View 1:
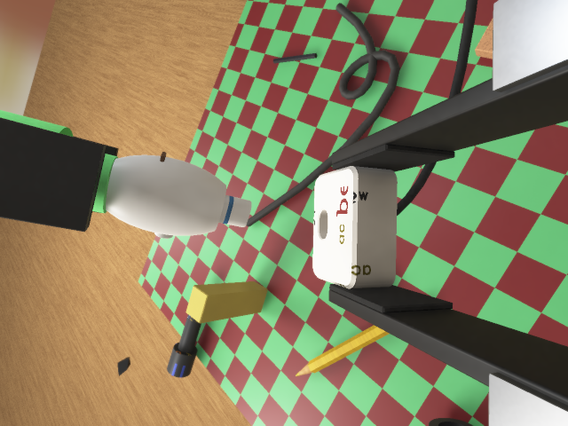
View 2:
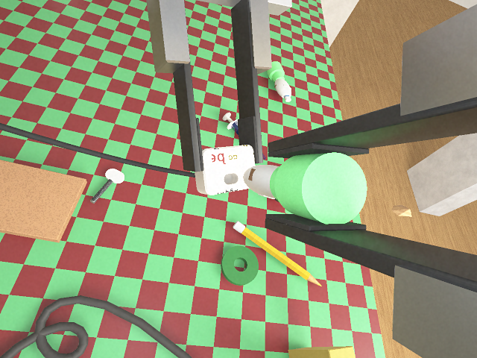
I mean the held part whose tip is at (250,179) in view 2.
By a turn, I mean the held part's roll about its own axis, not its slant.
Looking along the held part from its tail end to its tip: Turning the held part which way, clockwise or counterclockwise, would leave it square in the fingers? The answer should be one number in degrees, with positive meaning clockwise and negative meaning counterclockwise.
-14

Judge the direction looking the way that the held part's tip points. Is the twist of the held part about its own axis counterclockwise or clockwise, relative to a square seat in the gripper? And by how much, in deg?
clockwise, 14°

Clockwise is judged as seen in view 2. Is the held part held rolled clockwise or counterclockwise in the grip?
clockwise
